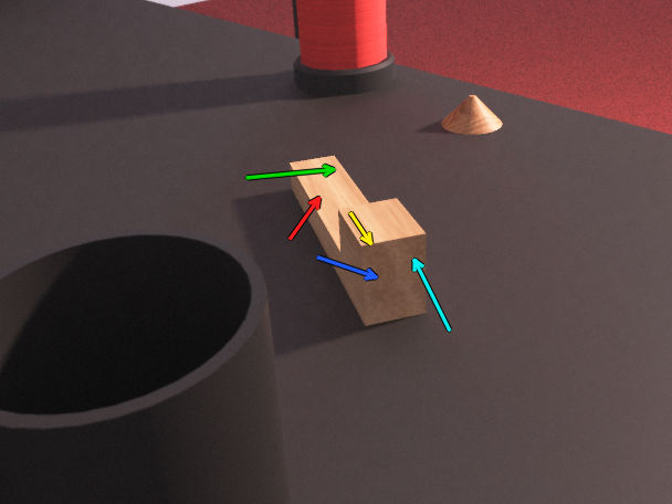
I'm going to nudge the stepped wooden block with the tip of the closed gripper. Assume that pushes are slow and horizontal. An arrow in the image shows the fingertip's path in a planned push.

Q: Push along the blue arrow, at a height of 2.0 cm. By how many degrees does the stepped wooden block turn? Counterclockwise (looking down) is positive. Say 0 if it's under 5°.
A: 12
